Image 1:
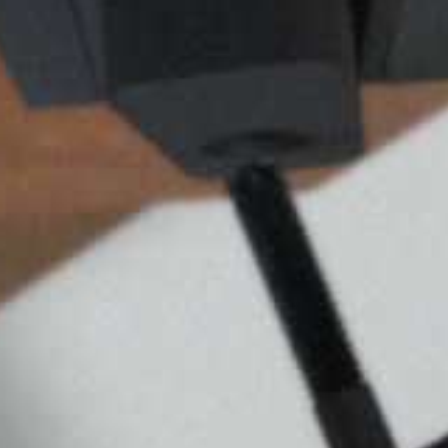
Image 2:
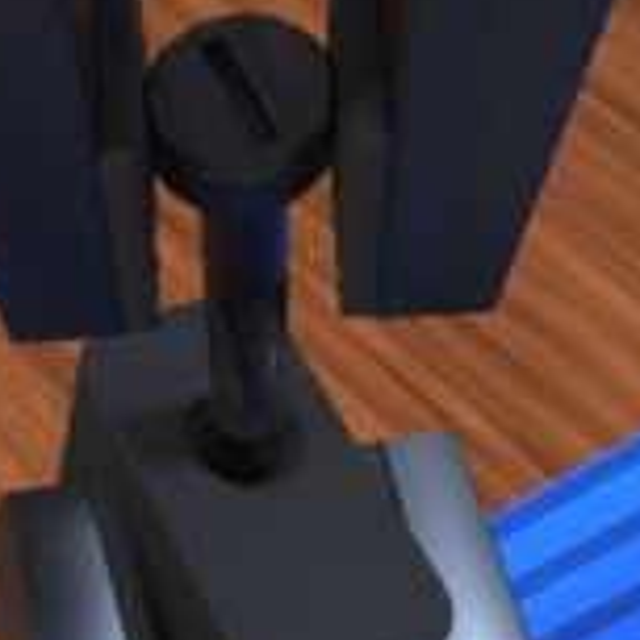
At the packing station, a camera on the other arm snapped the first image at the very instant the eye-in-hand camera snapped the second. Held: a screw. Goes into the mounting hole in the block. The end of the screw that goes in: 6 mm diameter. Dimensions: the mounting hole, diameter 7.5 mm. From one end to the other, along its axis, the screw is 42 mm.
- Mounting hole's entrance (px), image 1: (254, 145)
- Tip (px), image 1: (251, 172)
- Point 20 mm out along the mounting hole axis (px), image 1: (273, 359)
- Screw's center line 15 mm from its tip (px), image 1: (309, 317)
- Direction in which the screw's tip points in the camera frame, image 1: [-0.32, -0.90, 0.28]
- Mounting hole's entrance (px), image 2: (244, 437)
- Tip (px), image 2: (249, 405)
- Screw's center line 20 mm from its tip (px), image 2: (245, 284)
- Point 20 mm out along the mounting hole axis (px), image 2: (300, 272)
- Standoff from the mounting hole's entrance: 2.2 mm
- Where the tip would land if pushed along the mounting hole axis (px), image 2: (244, 421)
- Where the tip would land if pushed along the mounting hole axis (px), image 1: (249, 149)
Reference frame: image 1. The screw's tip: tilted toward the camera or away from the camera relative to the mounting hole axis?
Away
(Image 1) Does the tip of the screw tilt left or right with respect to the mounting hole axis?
Left
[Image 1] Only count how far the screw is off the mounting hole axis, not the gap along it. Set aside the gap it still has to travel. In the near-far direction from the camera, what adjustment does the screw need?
Move it nearer the camera.
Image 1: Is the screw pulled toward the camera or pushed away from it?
pushed
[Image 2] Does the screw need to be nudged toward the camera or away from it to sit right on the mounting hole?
Toward it
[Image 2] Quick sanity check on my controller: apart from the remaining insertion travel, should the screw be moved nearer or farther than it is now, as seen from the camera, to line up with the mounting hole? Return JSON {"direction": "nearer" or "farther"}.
{"direction": "nearer"}
